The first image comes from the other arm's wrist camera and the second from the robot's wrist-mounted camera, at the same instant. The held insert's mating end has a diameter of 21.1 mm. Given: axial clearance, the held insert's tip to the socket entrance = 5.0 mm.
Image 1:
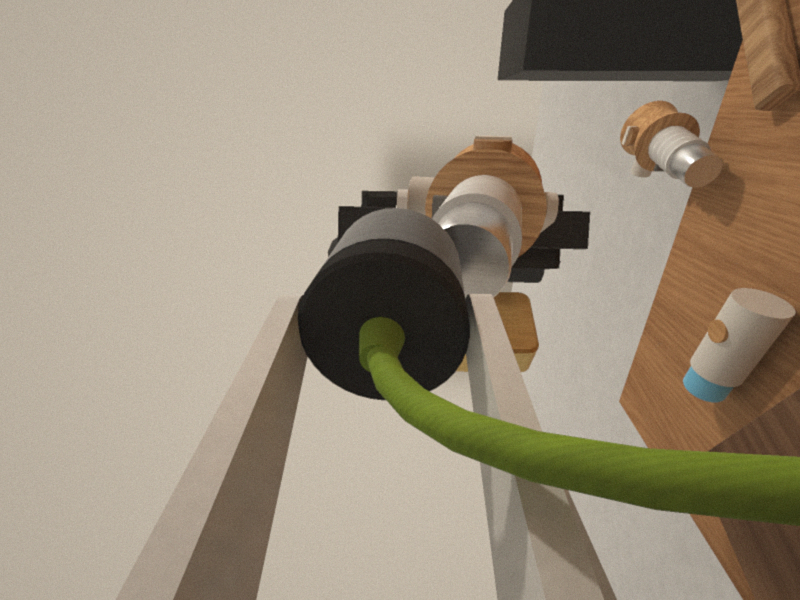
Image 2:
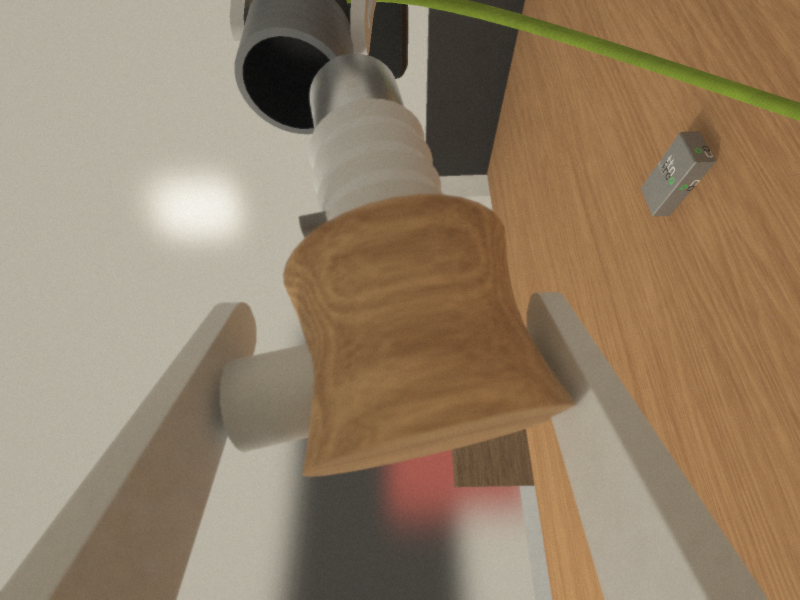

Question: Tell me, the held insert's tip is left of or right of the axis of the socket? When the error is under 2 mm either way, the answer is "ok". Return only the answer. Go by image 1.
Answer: Right
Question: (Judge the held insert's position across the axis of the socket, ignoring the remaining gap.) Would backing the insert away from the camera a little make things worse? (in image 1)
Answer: Yes
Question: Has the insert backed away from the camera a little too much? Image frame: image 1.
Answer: Yes
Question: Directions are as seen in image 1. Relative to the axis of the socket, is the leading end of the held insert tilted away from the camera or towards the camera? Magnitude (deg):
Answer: 0°
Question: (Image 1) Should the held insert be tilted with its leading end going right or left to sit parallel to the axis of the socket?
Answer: Right
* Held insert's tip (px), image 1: (463, 266)
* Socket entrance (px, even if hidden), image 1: (396, 270)
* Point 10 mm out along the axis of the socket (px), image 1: (400, 254)
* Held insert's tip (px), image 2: (354, 96)
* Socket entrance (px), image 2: (294, 87)
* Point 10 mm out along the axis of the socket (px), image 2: (290, 115)
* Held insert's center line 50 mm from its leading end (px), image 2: (398, 274)
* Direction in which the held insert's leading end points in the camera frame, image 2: [-0.22, -0.88, 0.43]
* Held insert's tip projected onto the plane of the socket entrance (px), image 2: (354, 82)
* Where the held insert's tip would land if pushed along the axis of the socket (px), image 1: (465, 275)
